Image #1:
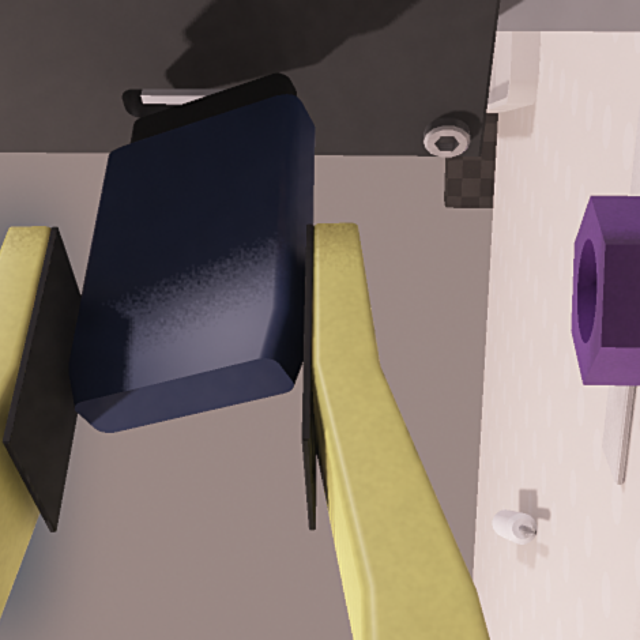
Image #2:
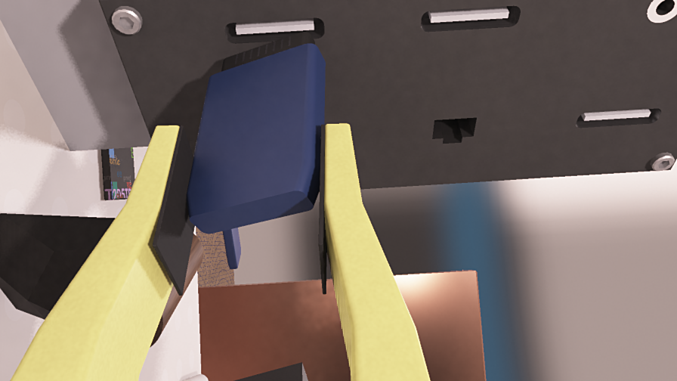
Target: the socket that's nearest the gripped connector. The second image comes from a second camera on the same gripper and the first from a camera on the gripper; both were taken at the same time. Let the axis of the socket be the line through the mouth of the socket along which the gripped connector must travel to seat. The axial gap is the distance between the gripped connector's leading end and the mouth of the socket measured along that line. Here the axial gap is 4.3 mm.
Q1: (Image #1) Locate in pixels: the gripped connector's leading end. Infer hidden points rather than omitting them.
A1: [213, 109]

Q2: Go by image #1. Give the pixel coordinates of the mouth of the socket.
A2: [207, 104]

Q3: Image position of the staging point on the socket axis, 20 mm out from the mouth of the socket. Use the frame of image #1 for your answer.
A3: [190, 213]

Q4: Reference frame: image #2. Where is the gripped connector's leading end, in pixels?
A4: [268, 52]

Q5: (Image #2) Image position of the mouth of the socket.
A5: [274, 30]

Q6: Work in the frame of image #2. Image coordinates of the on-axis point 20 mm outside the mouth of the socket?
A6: [272, 79]

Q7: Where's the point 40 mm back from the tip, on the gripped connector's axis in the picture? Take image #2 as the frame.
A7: [254, 180]

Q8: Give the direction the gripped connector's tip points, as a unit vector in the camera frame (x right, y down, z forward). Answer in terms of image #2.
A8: [0.00, -0.80, 0.60]

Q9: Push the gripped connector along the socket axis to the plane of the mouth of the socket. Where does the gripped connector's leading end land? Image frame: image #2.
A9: [269, 43]

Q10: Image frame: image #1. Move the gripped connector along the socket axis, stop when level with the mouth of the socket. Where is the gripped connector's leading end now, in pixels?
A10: [217, 87]

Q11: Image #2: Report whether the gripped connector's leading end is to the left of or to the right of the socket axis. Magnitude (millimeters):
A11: Left, 1 mm

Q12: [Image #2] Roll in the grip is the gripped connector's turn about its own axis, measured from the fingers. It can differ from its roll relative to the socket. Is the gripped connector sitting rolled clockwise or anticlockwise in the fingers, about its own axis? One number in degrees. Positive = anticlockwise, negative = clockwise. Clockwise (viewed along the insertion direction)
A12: 21

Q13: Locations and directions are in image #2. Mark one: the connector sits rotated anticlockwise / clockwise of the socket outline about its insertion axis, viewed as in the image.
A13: anticlockwise

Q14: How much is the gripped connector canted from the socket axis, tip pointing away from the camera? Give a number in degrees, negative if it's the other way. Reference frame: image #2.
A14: -6

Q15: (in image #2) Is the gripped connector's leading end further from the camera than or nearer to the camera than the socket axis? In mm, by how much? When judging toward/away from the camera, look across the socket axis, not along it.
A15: Further, 4 mm

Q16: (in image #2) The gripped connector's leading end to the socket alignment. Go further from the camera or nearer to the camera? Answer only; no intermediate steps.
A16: Nearer

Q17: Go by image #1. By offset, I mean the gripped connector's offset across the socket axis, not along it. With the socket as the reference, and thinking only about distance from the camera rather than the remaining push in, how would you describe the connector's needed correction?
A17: Further from the camera

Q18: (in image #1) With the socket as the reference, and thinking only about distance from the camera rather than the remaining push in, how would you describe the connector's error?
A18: Closer to the camera than the target
